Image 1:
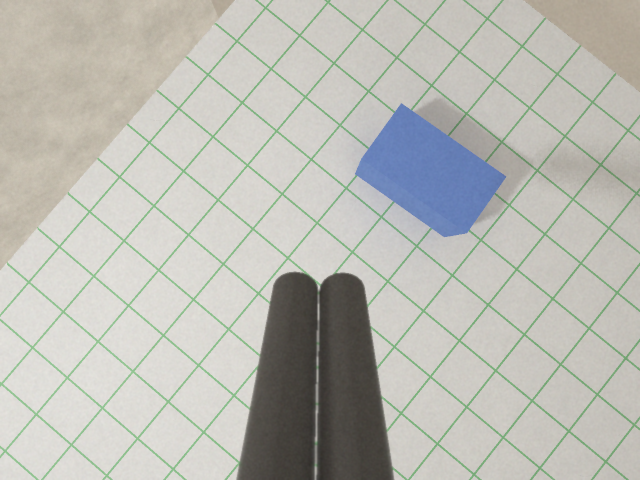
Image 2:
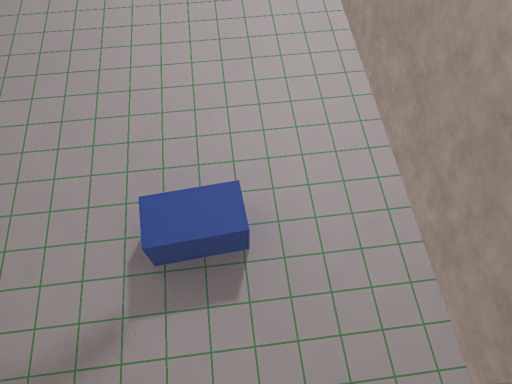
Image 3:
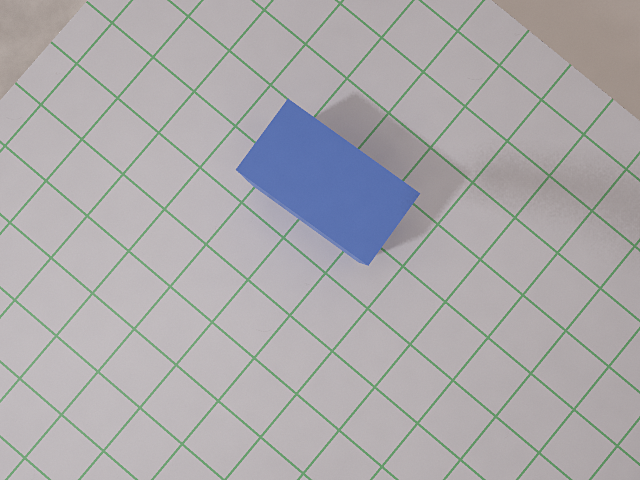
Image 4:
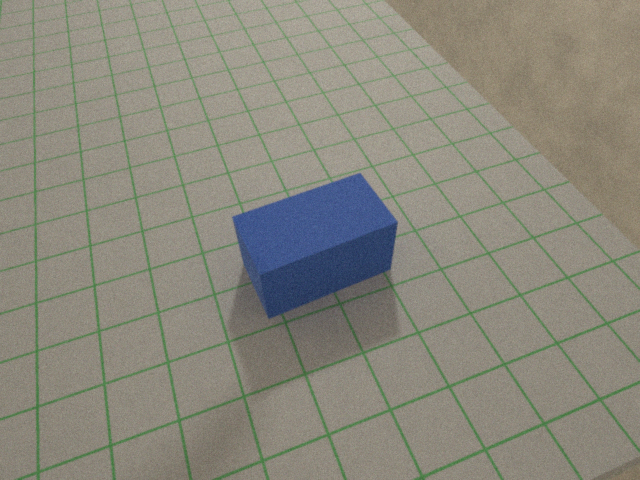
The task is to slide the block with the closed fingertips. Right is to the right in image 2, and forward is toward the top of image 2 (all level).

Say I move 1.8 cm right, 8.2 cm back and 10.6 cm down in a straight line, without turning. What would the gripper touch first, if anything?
Nothing
